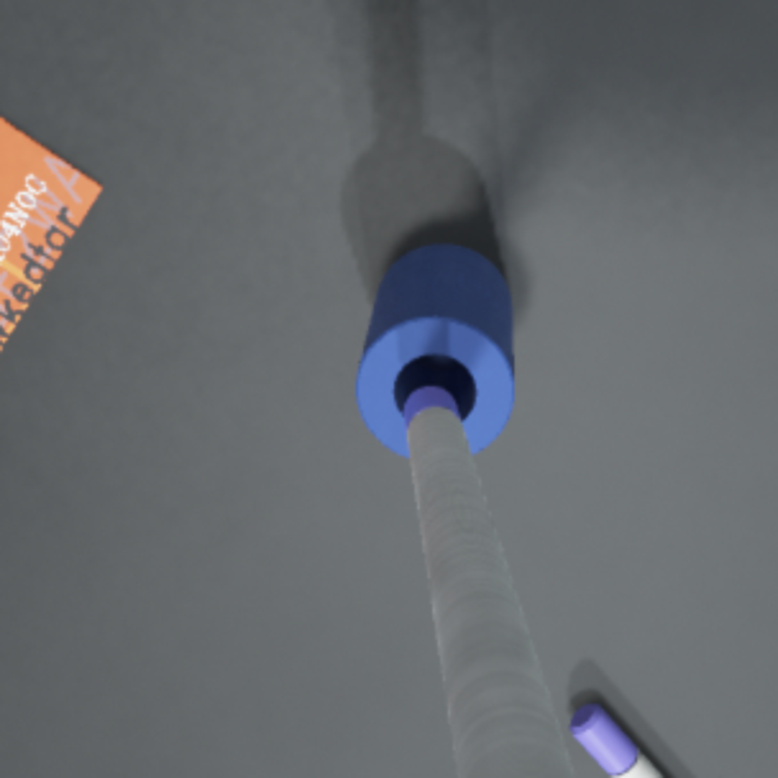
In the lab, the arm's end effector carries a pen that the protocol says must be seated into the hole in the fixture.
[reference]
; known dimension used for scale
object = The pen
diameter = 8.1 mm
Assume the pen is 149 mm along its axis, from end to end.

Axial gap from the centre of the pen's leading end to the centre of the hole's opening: 9.1 mm
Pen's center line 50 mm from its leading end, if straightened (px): [410, 585]
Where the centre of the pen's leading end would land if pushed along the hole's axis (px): [432, 387]
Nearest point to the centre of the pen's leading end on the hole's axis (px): [432, 416]

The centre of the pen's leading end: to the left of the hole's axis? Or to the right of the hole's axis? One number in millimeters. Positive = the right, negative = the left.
-0.4
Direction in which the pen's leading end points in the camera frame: [-0.09, -0.27, 0.96]
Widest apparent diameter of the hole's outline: 83 px
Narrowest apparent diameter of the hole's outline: 76 px
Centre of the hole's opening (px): [435, 392]

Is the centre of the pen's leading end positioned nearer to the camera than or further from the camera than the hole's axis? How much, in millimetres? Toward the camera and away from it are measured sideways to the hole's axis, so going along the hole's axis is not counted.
Nearer, 0.9 mm

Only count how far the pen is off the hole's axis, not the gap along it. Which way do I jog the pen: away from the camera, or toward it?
away

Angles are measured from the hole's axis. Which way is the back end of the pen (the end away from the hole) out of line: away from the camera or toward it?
Toward it

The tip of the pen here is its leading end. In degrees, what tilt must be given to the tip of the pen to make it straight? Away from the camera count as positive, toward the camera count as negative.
-12°

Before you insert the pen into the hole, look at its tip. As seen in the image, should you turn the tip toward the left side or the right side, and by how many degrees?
The right side, 4 degrees
